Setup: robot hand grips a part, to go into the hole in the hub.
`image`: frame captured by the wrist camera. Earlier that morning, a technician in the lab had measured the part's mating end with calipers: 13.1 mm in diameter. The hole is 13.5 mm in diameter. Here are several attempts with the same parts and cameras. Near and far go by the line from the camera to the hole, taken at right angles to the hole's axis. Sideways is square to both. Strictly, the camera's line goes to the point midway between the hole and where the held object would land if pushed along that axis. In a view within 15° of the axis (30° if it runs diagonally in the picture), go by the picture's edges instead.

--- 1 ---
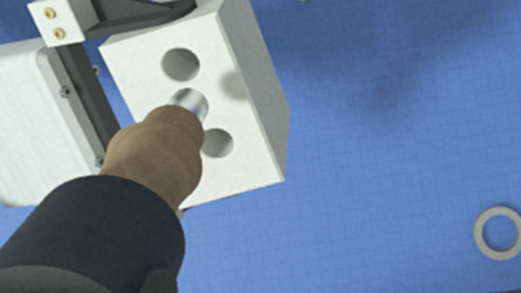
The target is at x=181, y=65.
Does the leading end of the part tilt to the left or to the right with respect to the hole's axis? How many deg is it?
Right, 3°
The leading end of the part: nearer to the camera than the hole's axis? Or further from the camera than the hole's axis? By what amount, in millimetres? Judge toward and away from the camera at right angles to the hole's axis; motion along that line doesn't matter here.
Further, 3 mm
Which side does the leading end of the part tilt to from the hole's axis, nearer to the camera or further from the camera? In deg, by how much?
Further, 1°
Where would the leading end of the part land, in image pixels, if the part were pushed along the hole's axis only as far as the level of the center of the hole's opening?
x=200, y=82

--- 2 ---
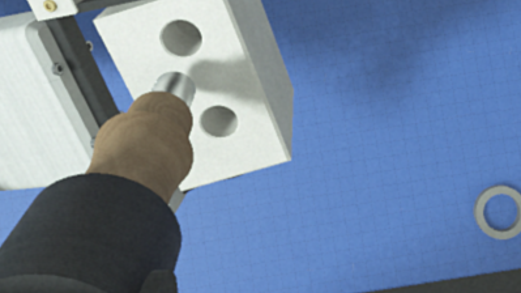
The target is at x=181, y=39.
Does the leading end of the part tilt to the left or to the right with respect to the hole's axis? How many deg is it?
0°
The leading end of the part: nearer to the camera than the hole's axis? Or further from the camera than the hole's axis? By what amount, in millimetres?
Further, 12 mm
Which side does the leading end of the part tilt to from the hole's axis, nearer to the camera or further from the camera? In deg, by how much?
0°
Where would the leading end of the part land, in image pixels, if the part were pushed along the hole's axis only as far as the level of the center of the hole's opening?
x=182, y=74

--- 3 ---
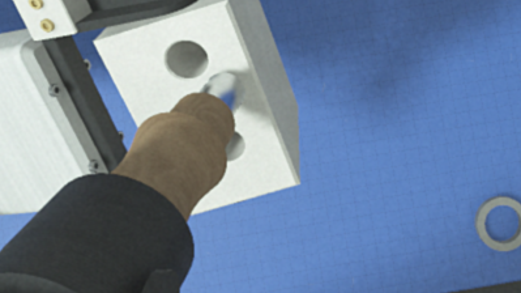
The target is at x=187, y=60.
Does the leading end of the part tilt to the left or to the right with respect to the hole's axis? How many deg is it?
Right, 11°
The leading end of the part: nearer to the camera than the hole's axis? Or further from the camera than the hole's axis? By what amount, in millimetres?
Further, 5 mm
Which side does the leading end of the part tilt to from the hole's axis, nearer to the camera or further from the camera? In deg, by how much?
Nearer, 5°
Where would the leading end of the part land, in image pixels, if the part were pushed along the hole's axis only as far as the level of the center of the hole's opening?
x=227, y=87

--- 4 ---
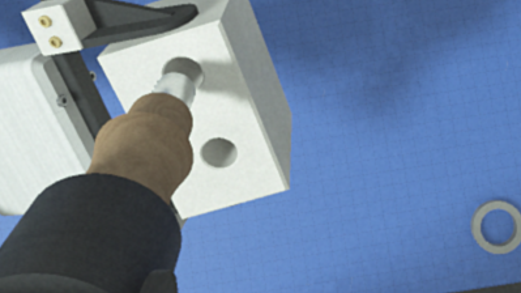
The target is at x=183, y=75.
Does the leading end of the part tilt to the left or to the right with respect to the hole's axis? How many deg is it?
0°
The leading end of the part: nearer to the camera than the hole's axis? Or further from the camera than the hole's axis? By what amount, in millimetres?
0 mm
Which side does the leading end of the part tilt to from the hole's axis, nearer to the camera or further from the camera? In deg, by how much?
0°
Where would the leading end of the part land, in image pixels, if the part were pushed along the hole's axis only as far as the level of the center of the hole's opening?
x=183, y=75

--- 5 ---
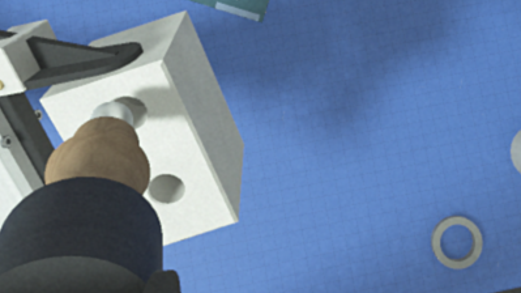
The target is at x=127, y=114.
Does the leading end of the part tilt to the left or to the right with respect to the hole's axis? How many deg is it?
Left, 6°
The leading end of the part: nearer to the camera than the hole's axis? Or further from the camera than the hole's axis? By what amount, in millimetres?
Nearer, 3 mm
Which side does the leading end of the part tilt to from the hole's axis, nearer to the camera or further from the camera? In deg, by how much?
Further, 9°
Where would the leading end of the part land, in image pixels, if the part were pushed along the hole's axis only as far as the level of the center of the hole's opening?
x=121, y=102

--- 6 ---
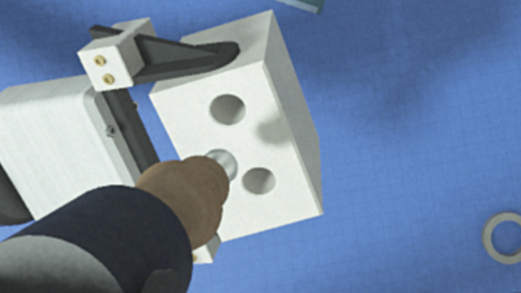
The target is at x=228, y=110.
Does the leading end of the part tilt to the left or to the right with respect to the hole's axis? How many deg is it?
Right, 13°
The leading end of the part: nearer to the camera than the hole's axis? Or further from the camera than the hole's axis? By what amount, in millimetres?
Further, 8 mm
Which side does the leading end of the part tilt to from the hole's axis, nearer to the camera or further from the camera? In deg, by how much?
Further, 16°
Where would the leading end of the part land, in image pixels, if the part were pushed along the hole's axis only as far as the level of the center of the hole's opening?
x=228, y=130

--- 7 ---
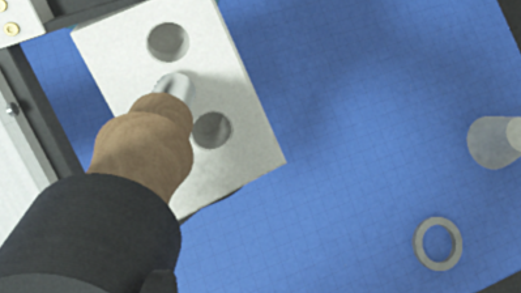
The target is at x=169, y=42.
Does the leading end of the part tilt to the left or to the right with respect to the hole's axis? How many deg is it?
Right, 17°
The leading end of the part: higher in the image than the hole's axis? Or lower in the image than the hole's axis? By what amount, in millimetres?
Lower, 15 mm
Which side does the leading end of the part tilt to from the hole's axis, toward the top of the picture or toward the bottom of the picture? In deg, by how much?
Up, 13°
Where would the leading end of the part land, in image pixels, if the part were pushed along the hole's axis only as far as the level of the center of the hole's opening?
x=175, y=87

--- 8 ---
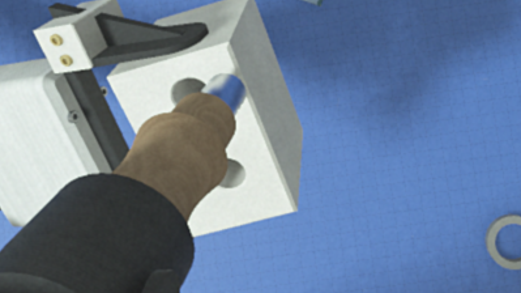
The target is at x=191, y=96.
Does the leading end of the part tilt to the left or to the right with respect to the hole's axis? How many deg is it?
Right, 8°
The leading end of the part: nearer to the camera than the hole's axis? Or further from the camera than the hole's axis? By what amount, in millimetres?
Nearer, 12 mm
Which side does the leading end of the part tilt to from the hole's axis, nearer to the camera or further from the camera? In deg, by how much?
Nearer, 4°
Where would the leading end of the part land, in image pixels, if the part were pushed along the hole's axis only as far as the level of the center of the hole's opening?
x=231, y=79
